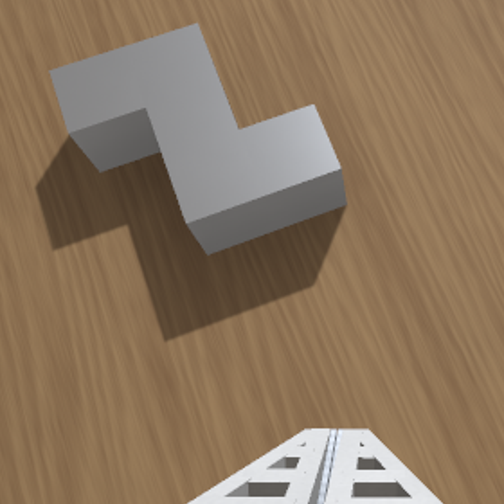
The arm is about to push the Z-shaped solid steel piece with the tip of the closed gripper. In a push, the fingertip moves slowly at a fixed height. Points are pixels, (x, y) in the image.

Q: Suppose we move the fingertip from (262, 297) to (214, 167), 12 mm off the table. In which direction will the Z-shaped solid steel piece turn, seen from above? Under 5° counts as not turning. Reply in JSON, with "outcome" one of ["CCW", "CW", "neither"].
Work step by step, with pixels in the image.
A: In the image, it goes mostly up.
The center of mass is at (202, 139).
The push's line passes through the center of mass.
Pushing up, through the center of mass, slides it with almost no turn.
Answer: {"outcome": "neither"}
